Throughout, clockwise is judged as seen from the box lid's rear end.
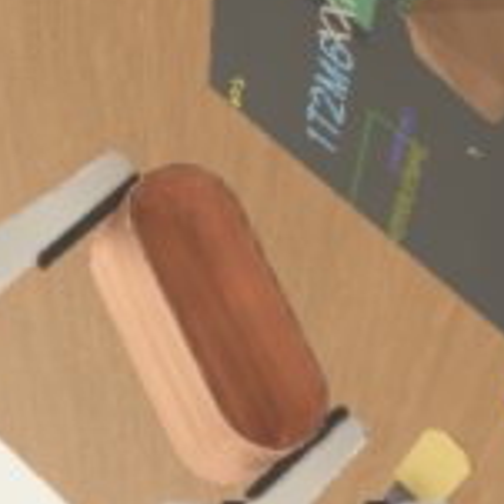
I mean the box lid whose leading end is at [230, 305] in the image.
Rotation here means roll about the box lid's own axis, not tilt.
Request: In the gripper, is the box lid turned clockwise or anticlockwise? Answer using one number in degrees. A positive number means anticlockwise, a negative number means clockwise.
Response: 18.4
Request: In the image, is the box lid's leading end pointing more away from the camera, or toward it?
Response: toward
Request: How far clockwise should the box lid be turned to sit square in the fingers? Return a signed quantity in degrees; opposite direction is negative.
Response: 18.4
